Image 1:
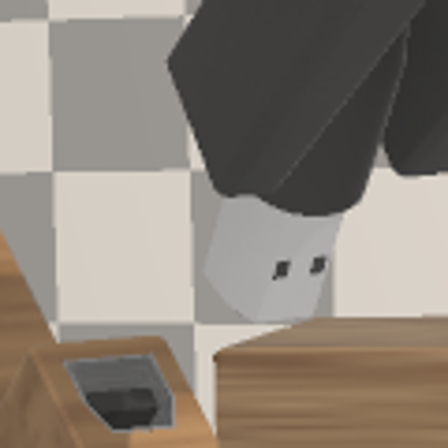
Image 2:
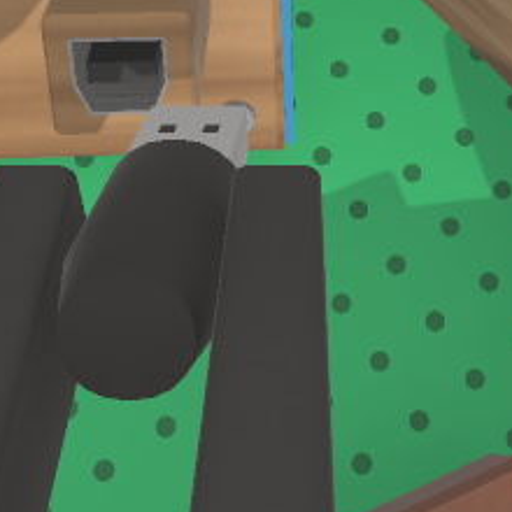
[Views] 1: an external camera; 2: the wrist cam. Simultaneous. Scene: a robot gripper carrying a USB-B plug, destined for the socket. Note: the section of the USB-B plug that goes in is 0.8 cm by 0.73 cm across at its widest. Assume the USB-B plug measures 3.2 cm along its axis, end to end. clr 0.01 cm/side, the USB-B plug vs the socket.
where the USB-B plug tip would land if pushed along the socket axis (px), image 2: (209,76)
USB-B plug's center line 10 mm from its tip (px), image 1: (291,199)
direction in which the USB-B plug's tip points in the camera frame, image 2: [-0.01, -0.26, 0.97]
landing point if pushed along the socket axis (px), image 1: (210,389)
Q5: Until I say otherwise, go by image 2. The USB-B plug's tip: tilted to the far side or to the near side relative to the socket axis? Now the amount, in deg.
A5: far side, 10 degrees
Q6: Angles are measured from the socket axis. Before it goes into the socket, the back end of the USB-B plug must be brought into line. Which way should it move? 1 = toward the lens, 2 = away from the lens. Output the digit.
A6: 2
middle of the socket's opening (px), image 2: (120,76)
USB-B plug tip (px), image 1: (263,295)
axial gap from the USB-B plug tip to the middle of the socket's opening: 12.0 mm
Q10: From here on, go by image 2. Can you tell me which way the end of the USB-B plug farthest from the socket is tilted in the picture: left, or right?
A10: Left
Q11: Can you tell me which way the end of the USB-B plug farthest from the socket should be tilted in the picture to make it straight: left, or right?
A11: Right
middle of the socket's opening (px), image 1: (126,393)
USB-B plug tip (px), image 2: (201,145)
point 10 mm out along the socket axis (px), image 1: (168,315)
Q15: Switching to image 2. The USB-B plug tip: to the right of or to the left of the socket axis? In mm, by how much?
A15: right, 8.2 mm
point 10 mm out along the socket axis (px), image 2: (105,132)
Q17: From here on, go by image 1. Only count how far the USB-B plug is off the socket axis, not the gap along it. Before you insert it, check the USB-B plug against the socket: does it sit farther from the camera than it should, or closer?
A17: Farther
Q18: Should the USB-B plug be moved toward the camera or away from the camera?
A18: toward the camera
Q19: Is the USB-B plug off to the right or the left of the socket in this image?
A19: The right
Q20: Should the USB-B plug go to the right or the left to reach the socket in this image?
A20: The left
